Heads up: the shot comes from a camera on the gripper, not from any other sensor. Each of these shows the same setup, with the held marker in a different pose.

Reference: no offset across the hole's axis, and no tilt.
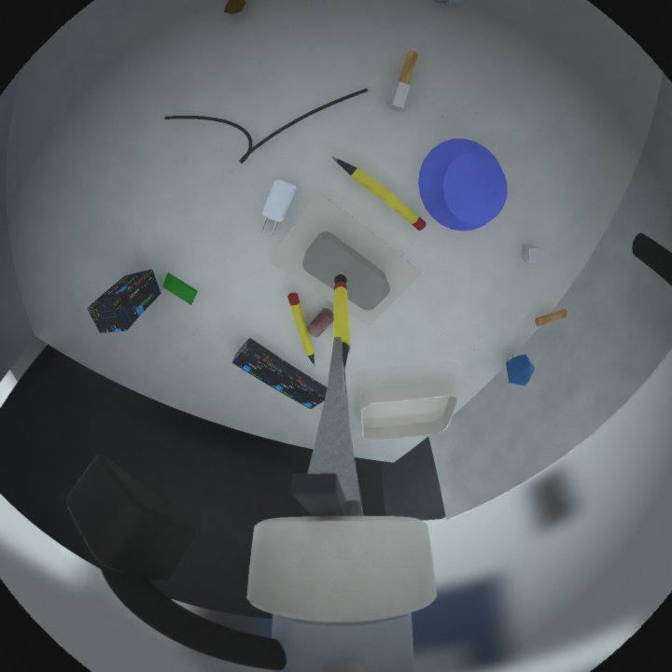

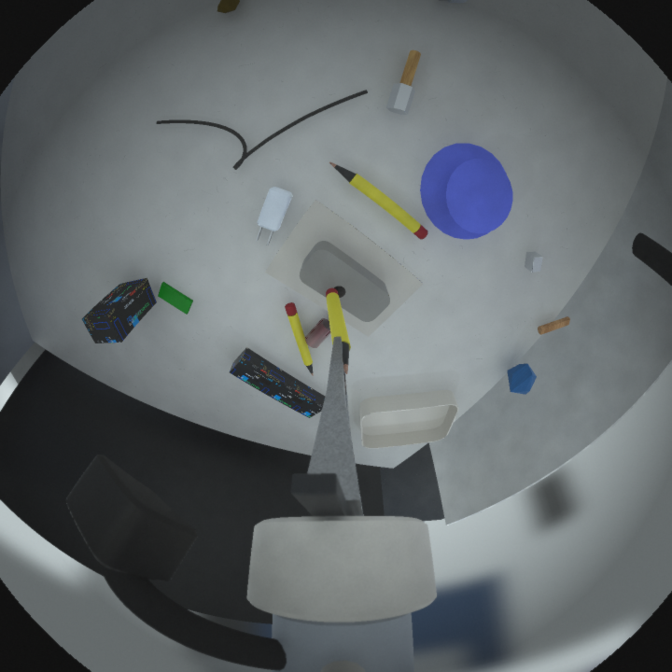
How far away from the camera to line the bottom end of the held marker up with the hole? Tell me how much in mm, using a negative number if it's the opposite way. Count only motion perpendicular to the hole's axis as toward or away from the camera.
-1.4
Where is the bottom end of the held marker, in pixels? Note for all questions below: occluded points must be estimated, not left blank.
(331, 293)
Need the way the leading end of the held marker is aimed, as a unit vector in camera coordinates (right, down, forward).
[-0.11, -0.55, 0.83]
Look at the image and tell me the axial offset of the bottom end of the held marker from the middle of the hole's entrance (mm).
0.8

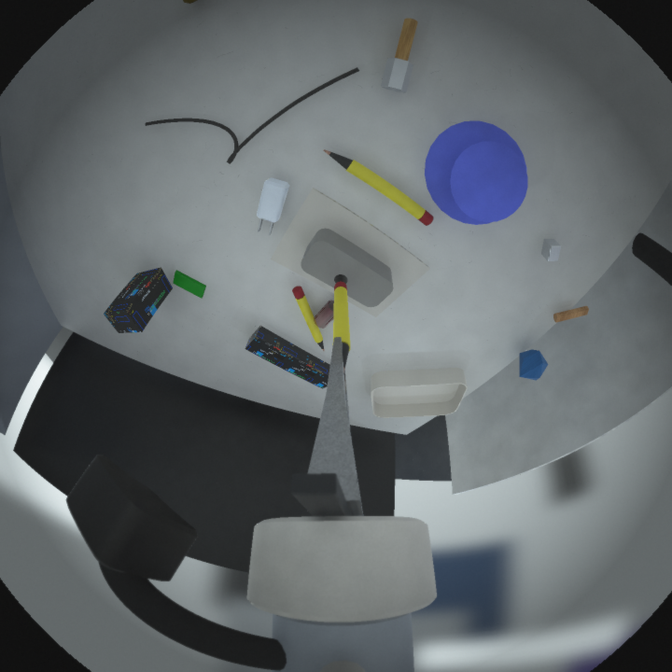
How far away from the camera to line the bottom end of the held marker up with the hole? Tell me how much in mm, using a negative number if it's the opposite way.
-2.1
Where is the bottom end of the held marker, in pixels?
(340, 286)
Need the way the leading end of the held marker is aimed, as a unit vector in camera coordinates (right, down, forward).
[-0.01, -0.62, 0.79]
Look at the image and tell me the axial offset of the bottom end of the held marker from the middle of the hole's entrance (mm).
8.8

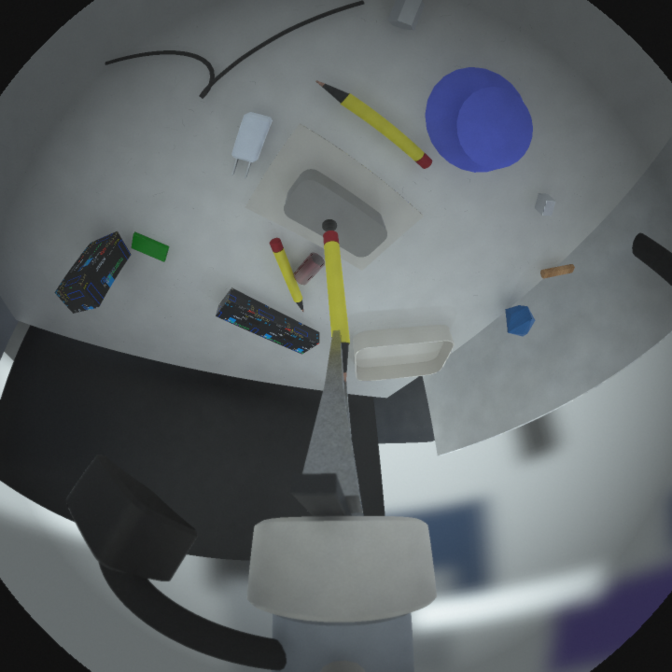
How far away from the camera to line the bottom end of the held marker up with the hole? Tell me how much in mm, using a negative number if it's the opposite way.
2.3
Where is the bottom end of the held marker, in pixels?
(330, 234)
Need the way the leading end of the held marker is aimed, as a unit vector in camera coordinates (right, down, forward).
[-0.09, -0.96, 0.26]
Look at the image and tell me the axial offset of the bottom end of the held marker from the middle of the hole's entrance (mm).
18.3

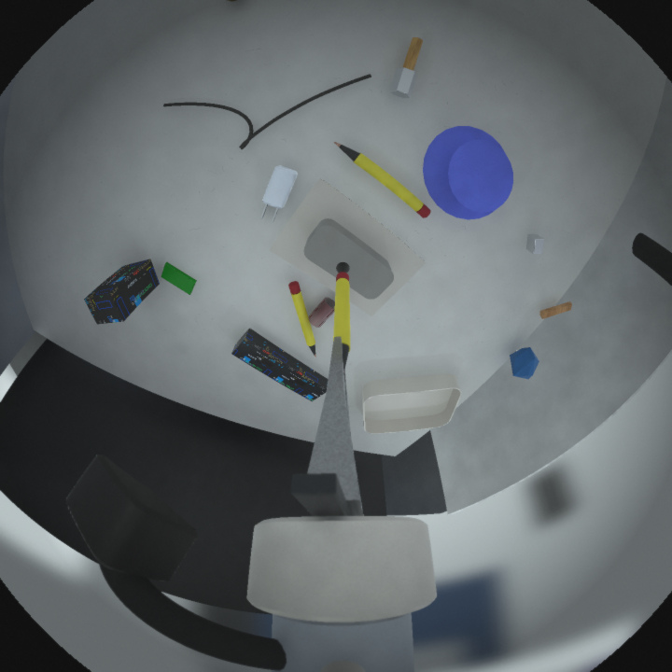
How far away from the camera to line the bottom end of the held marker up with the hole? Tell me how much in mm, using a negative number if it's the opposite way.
-2.8
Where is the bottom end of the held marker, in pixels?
(342, 276)
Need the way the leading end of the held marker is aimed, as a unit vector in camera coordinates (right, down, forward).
[0.01, -0.71, 0.70]
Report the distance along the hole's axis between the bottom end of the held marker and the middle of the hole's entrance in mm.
Unclear from this far: about 6 to 34 mm. A closer look would help.

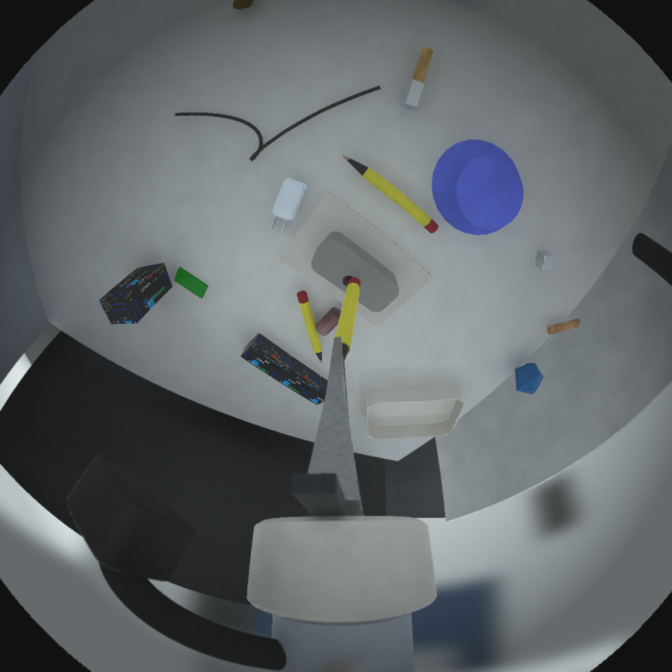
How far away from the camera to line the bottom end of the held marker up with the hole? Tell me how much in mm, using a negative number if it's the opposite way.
6.4
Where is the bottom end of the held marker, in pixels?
(354, 282)
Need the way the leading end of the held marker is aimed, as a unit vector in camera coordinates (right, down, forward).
[0.14, -0.66, 0.74]
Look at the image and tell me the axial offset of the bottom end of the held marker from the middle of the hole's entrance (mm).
13.4

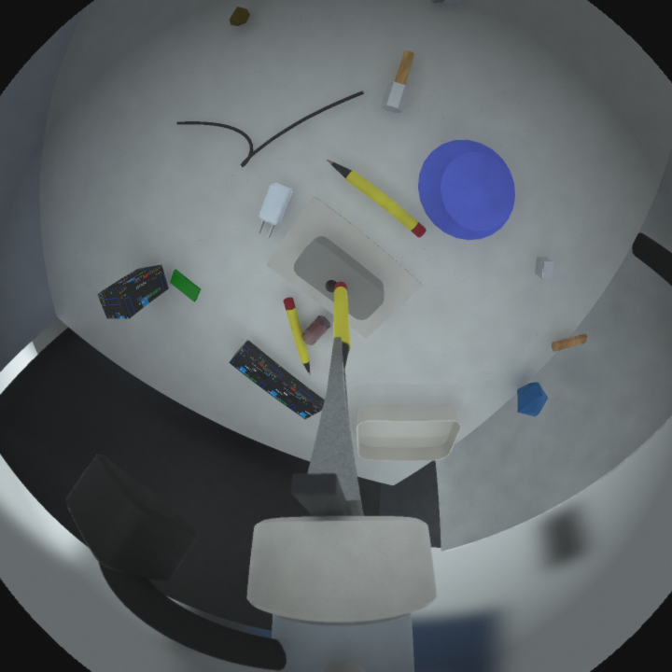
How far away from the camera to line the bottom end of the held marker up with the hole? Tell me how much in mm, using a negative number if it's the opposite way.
4.1
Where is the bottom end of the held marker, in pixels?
(340, 286)
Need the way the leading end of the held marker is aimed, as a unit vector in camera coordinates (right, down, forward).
[-0.01, -0.62, 0.79]
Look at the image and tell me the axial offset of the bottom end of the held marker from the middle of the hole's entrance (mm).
2.5

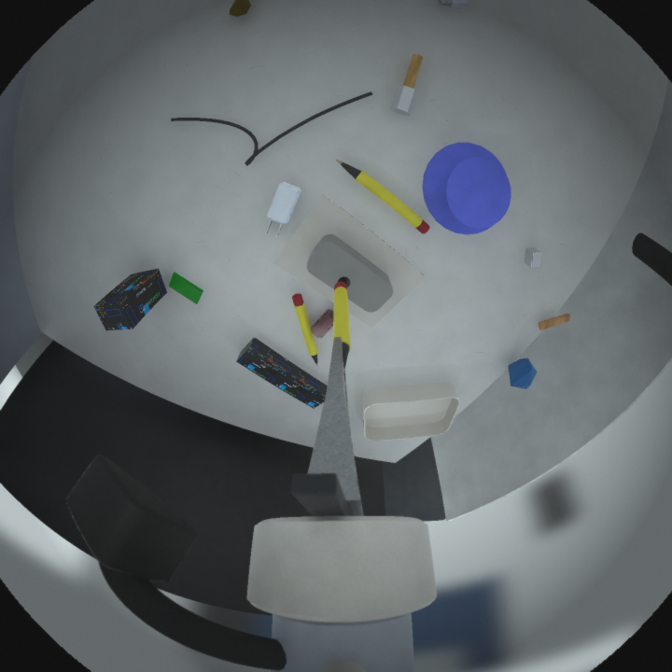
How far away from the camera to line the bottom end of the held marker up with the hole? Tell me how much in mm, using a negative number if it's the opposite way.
3.6
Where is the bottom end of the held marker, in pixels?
(340, 286)
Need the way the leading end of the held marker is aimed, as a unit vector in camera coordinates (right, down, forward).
[-0.01, -0.62, 0.79]
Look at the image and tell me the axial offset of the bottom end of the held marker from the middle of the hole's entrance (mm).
17.0
